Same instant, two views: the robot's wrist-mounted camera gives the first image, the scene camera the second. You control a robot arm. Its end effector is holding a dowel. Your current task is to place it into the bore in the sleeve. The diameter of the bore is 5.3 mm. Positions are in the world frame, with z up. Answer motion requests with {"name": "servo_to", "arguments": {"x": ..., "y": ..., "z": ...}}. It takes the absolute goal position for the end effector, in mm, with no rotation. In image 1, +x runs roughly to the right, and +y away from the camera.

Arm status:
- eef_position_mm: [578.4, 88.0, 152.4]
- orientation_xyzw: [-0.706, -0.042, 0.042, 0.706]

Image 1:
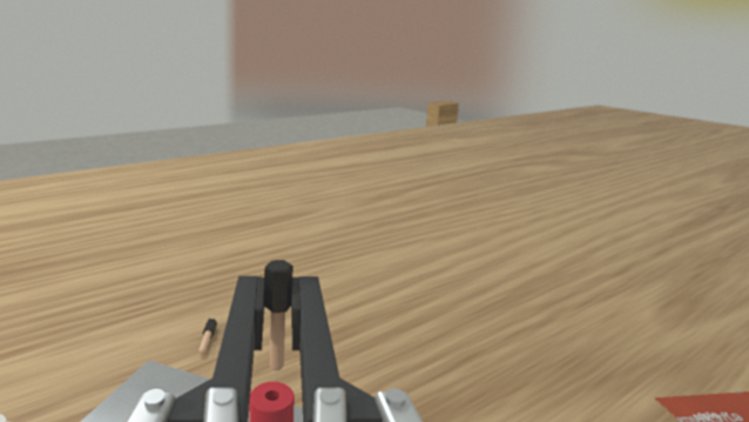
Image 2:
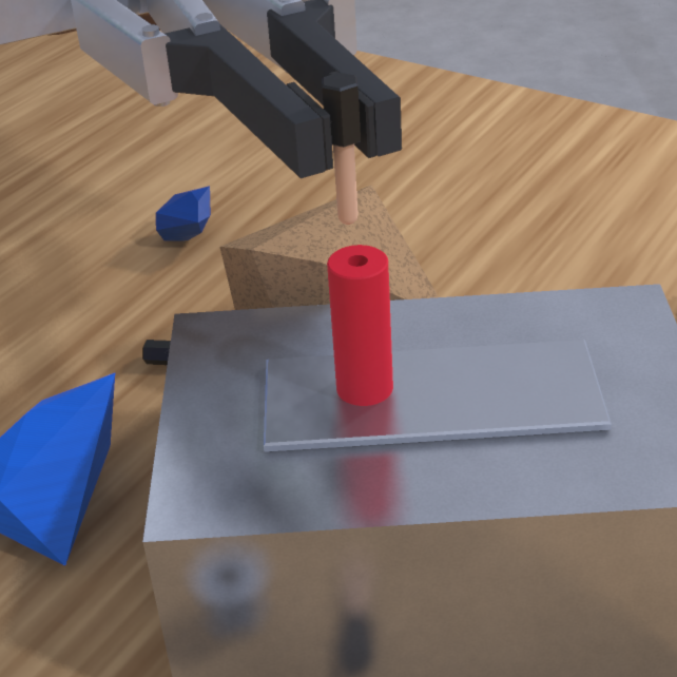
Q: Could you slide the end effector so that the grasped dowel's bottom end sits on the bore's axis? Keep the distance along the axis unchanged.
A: {"name": "servo_to", "arguments": {"x": 576.8, "y": 89.0, "z": 152.4}}
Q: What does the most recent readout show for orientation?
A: [-0.706, -0.042, 0.042, 0.706]
